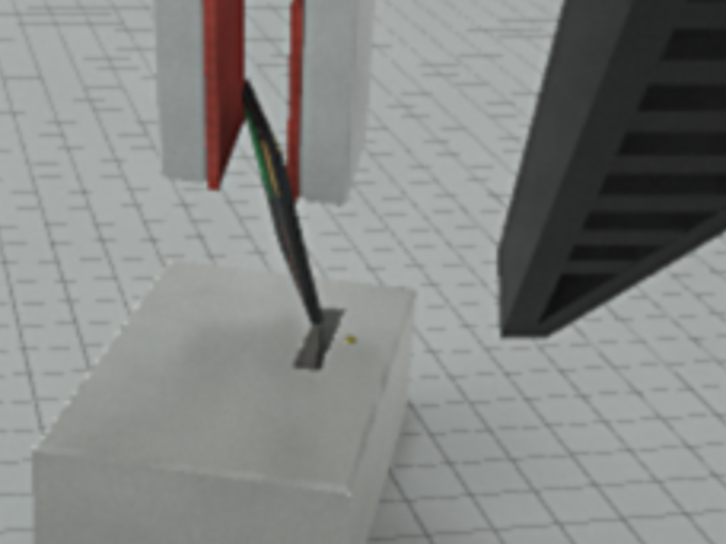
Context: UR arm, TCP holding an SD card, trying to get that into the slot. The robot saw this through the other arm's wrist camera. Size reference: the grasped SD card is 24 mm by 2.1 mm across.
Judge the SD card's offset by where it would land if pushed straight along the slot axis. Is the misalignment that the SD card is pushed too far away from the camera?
No
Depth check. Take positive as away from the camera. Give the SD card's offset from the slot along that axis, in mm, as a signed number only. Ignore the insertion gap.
-4
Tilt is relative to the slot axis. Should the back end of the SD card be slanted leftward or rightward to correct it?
It should be slanted rightward.
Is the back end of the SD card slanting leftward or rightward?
It slants leftward.
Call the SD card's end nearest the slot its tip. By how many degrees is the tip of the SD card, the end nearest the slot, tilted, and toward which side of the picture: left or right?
14° to the right
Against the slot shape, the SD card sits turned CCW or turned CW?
CCW
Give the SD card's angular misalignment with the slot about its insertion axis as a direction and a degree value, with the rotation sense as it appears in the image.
anticlockwise 23 deg
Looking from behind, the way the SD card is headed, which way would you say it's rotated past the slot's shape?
Counterclockwise.
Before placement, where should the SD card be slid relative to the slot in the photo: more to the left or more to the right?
It should be slid more to the right.
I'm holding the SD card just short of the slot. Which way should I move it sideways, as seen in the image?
Right.
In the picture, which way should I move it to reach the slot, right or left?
right
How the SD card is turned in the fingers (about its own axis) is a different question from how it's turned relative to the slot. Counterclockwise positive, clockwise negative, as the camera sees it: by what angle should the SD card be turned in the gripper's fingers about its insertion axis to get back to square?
-26°
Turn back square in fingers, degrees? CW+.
+26°
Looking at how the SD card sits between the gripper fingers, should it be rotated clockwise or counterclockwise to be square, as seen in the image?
Clockwise
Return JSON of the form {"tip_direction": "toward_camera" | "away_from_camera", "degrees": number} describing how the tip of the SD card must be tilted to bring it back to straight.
{"tip_direction": "toward_camera", "degrees": 16}
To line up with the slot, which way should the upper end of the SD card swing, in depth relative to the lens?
Away from the lens
